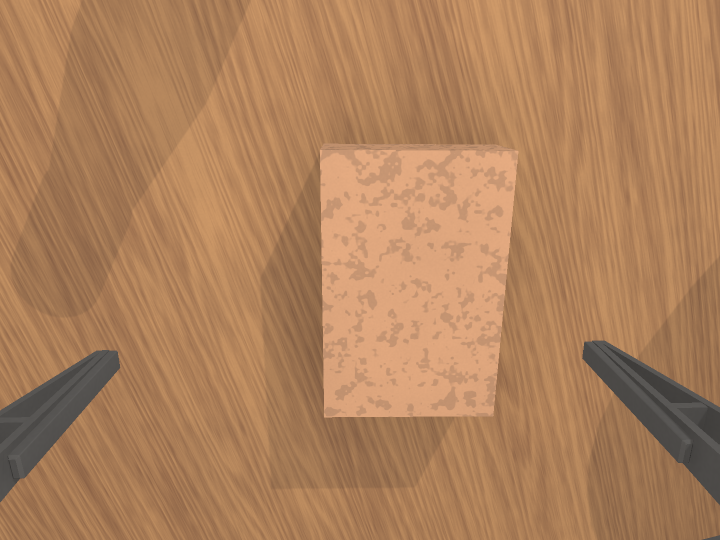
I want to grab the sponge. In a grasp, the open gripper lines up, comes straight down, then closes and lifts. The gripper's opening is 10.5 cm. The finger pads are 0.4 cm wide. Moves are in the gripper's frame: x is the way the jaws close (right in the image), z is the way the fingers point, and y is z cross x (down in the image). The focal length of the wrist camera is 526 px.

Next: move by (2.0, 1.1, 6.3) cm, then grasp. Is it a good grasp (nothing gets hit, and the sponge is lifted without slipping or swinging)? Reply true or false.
true

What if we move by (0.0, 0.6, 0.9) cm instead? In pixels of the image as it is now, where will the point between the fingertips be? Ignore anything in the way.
(352, 361)

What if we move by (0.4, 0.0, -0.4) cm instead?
(369, 361)

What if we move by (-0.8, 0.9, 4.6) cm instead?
(327, 312)

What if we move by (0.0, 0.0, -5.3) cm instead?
(355, 539)

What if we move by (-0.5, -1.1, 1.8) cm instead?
(332, 282)

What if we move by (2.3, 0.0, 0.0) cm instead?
(453, 352)

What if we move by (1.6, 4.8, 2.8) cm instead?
(407, 453)

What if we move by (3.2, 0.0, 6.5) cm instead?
(442, 266)
